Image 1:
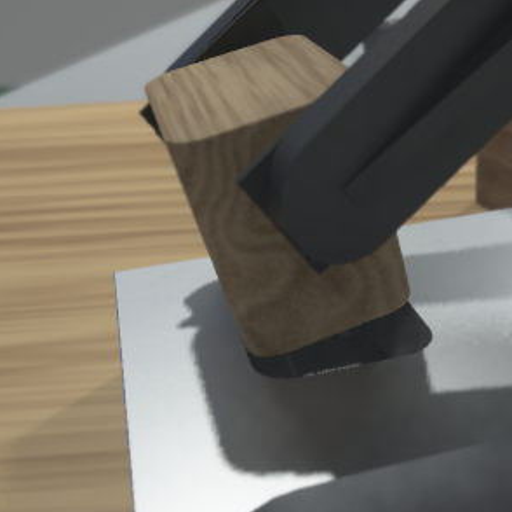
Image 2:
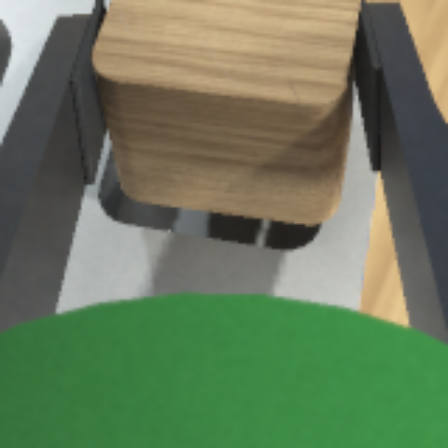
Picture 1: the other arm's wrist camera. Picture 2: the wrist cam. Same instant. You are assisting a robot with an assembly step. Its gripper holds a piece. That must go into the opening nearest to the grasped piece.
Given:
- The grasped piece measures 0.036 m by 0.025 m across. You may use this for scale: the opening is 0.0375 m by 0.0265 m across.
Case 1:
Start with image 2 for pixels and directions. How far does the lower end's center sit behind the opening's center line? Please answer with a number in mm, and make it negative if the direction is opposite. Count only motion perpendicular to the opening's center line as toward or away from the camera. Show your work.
Image 2: lower end at [238, 149], opening at [219, 162]
Image 1: lower end at [305, 278], opening at [320, 306]
Let g be the gap along the axis, d the offset away from image 2's camera, and s the offset to the right in image 2
s ≈ 3.4 mm
In image 2 it looks 1.5 mm out along the axis: 0.39 g + 0.92 d - 0.02 s = 1.5
In image 1 it looks 4.5 mm out along the axis: 0.89 g - 0.24 d + 0.39 s = 4.5
Solving: g = 3.6 mm, d = 0.2 mm
Answer: 0.2
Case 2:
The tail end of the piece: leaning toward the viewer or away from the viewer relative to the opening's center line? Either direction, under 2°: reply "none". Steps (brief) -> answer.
Lower end at [238, 149]
30 mm back along its center line: [229, 29]
If it were straight, that would be at [226, 63]
The difference has a component of 35.2 px away from the viewer
At about 6.13 px/mm, that's 35.2 / 6.13 = 5.7 mm
Its tail end leans asin(5.7 / 30) = 11° that way, so its lower end points toward the viewer
Answer: away
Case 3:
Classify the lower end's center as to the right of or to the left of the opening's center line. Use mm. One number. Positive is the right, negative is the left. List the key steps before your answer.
Lower end at [238, 149], opening at [219, 162]
Gap along the axis ≈ 3.6 mm
Pushed straight in, it lands at [239, 158]
Its miss has a component of 20.5 px to the right
Scale that way ≈ 5.96 px/mm
Offset = 20.5 / 5.96 = 3.4 mm
Answer: 3.4
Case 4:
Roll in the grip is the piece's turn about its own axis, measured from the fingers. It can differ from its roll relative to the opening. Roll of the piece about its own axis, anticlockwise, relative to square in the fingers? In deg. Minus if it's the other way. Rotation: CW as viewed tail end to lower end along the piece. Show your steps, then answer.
Across its lower end, its midline runs from [132, 135] to [346, 163]
Square in the fingers, that would run from [129, 153] to [346, 145]
So it's rolled about 12° clockwise
Answer: -12
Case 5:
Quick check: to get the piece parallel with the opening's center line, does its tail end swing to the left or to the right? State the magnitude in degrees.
left, 2°
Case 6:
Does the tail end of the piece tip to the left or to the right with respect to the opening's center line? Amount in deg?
right, 2°
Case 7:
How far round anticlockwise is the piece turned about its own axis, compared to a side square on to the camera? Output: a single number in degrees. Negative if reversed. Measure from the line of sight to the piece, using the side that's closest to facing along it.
-14
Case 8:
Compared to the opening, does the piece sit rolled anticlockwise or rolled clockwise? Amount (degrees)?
anticlockwise, 1°
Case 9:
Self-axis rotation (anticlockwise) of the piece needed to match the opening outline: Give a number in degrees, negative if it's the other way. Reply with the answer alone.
-1
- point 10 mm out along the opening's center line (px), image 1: [315, 247]
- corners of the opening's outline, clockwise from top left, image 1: [218, 273], [366, 248], [445, 347], [258, 386]
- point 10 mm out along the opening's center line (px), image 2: [215, 137]
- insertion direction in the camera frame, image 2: [0.00, 0.50, 0.87]
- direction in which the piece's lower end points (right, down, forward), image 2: [0.00, 0.66, 0.75]
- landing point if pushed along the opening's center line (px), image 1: [307, 299]
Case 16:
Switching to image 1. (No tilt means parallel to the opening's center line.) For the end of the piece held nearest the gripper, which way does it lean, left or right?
left
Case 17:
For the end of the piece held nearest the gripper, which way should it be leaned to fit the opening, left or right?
right
